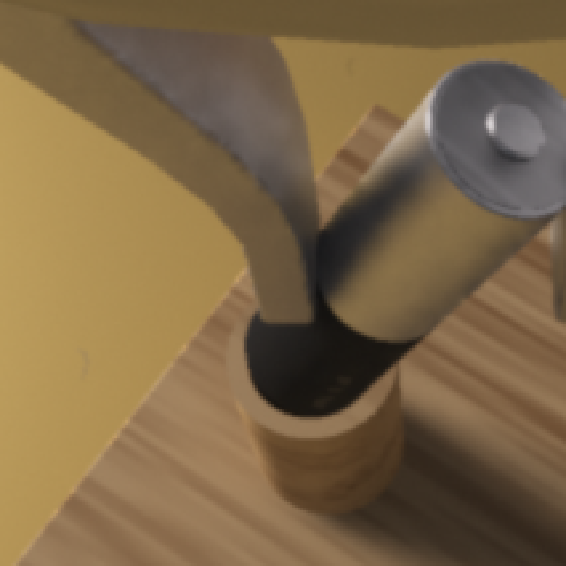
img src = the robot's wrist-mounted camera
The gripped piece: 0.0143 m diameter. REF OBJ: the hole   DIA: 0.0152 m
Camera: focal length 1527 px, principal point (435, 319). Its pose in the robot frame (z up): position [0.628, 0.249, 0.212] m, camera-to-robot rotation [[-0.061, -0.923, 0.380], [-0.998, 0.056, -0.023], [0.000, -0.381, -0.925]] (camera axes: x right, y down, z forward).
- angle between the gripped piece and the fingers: 23 degrees
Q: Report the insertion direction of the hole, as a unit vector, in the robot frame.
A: [0.00, 0.00, -1.00]
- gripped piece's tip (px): (307, 353)
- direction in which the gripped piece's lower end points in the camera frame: [-0.39, 0.36, 0.84]
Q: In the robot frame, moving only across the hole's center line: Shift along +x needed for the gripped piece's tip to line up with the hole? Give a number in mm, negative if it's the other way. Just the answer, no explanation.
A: 5
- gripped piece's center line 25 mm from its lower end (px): (394, 261)
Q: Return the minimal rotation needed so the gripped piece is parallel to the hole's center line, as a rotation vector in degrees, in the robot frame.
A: [-23, 1, 0]
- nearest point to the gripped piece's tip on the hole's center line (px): (303, 312)
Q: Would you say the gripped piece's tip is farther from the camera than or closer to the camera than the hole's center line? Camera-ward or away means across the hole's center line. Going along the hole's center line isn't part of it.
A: closer
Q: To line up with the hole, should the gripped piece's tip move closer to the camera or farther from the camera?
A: farther
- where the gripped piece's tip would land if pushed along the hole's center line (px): (316, 395)
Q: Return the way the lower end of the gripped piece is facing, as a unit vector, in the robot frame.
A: [0.01, 0.39, -0.92]
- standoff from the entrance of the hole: 13 mm
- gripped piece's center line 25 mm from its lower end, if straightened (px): (286, 255)
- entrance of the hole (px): (312, 356)
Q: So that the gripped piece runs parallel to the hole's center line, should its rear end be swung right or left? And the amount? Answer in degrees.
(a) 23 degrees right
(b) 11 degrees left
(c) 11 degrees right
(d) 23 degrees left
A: d
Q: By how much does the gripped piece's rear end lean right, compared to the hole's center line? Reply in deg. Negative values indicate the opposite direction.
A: 23
